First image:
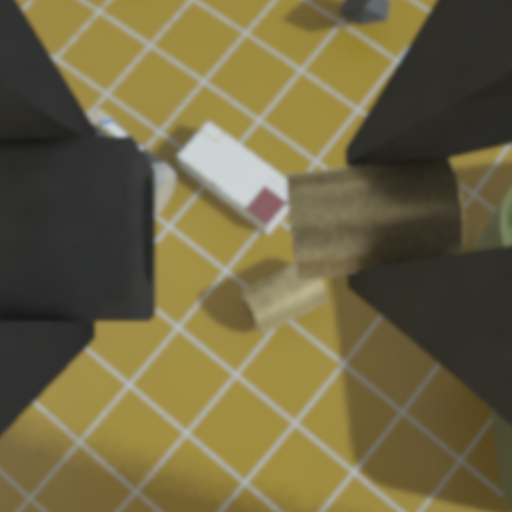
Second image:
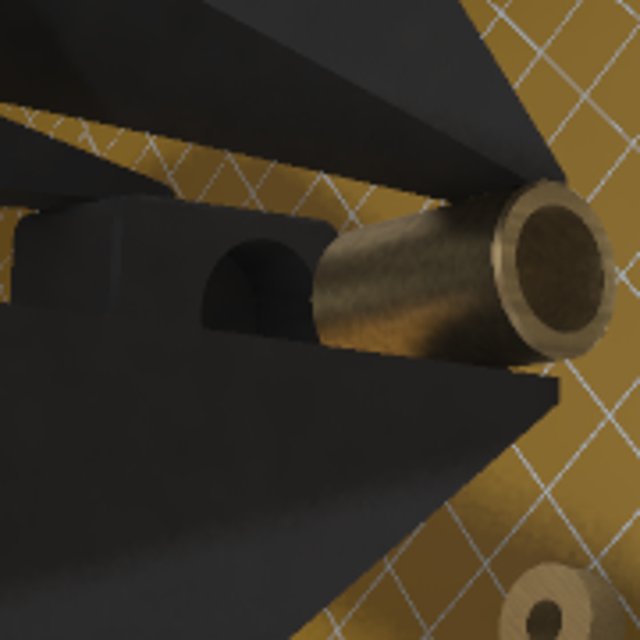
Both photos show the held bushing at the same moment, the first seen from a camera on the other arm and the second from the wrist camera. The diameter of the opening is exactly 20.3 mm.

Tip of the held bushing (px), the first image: (291, 227)
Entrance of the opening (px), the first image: (148, 229)
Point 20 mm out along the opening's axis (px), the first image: (257, 229)
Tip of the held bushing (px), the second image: (375, 307)
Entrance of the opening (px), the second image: (263, 314)
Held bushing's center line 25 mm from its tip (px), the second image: (528, 275)
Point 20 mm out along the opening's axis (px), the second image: (362, 310)
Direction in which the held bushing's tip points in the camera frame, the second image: [-0.70, 0.09, 0.71]
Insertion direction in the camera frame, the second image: [-0.71, -0.02, 0.70]
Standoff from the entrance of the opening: 26.1 mm
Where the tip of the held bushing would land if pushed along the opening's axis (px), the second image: (243, 312)
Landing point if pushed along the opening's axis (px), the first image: (146, 227)
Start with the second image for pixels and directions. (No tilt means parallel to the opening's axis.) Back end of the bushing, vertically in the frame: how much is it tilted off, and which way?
6°, up
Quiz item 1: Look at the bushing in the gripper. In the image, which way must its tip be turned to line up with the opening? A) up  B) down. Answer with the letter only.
A
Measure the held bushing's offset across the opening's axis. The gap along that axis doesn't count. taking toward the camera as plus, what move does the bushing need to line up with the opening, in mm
-3.4 mm
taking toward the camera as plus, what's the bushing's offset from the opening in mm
+3.4 mm
